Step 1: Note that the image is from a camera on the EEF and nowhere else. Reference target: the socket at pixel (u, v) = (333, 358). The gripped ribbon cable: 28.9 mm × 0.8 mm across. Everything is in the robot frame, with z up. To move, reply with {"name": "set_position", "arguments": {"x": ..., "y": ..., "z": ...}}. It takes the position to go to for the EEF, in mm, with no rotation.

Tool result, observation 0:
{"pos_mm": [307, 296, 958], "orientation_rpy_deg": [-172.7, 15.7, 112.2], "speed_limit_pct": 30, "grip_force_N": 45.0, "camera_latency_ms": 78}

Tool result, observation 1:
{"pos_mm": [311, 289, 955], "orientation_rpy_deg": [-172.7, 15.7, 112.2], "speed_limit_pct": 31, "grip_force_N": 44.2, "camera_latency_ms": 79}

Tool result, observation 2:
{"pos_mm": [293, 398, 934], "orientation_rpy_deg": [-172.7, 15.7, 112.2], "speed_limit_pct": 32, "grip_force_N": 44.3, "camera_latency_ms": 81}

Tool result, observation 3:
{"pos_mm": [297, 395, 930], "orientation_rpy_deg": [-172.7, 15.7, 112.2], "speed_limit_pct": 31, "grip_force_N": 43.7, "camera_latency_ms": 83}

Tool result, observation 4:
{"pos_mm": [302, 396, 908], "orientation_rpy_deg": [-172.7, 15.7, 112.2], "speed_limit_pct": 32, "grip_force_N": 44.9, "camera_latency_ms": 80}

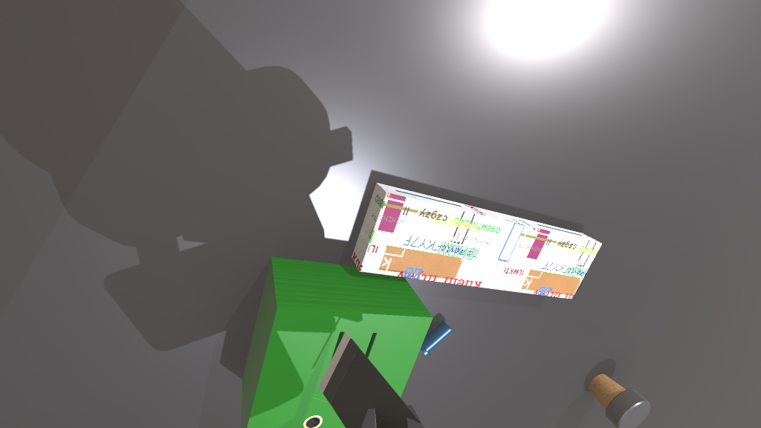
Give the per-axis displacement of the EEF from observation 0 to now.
[-5, 100, -50]
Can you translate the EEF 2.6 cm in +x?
{"name": "set_position", "arguments": {"x": 328, "y": 396, "z": 908}}
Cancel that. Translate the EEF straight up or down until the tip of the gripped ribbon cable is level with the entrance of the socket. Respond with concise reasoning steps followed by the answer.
Now at [302, 396, 908]
Move by [0, 0, -7]
x: 302 + 0 = 302
y: 396 + 0 = 396
z: 908 - 7 = 901
Answer: {"name": "set_position", "arguments": {"x": 302, "y": 396, "z": 901}}
